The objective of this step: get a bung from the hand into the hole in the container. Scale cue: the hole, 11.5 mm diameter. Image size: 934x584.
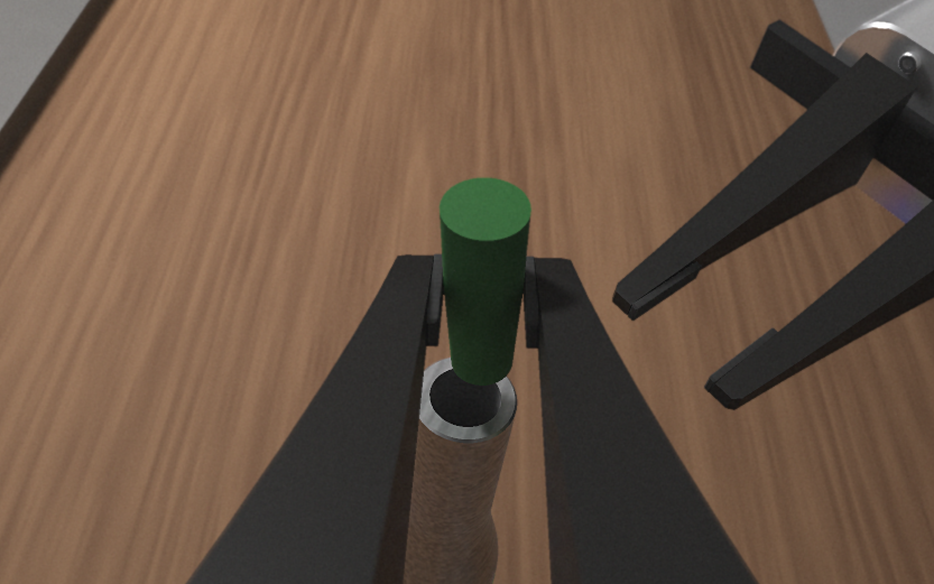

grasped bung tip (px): (482, 360)
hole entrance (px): (465, 396)
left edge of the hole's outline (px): (430, 390)
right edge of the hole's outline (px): (501, 403)
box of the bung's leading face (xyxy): [451, 336, 512, 385]
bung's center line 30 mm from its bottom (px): (485, 222)
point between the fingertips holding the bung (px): (484, 266)
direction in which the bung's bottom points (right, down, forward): [-0.03, 0.67, 0.74]
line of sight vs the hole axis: 35 deg
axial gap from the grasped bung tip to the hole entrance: 0.6 cm
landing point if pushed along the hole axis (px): (477, 384)

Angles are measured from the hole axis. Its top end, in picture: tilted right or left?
left

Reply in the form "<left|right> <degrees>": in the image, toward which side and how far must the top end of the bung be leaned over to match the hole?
right 6

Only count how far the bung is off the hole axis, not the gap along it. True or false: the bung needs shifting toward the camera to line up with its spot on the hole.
True

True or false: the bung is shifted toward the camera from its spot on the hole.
False

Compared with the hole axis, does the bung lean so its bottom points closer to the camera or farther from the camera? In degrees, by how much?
farther, 1 deg
